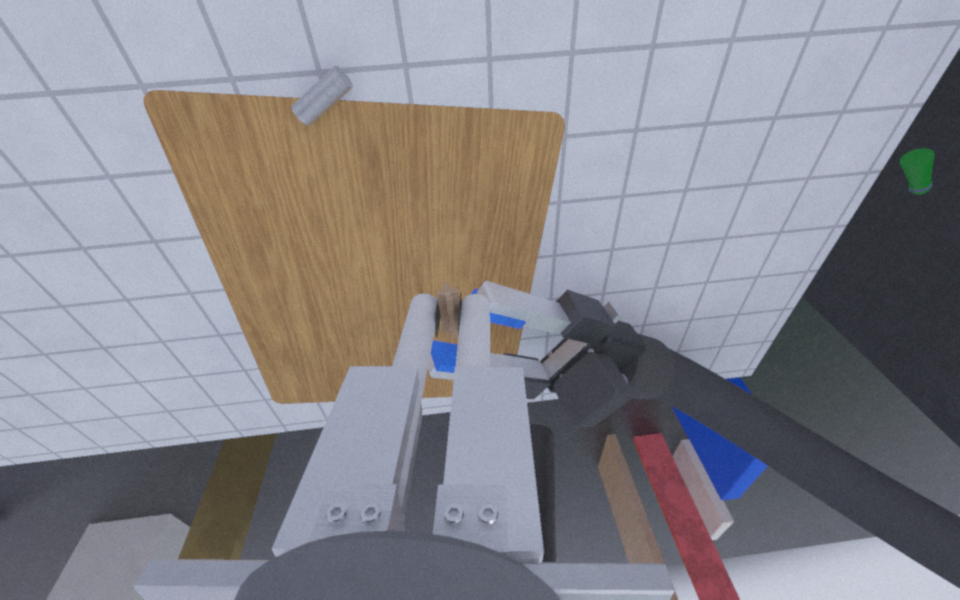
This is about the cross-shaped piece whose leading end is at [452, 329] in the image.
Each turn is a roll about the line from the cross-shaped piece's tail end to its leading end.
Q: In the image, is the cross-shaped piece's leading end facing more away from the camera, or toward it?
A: away
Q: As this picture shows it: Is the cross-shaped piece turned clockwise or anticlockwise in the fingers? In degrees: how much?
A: anticlockwise, 13°
